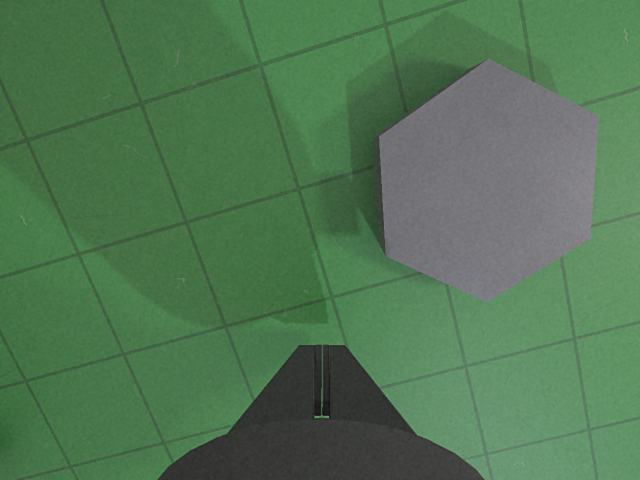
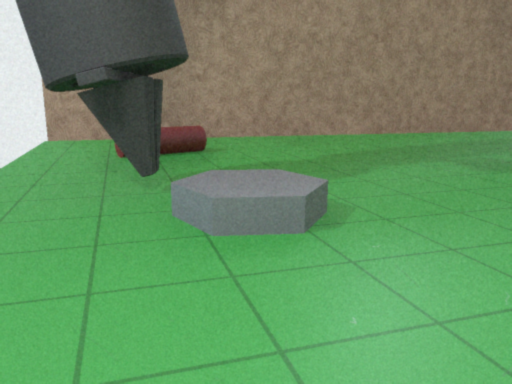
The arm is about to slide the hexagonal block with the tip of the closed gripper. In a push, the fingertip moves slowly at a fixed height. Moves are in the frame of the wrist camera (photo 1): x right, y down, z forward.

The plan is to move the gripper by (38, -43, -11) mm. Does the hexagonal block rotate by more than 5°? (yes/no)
no
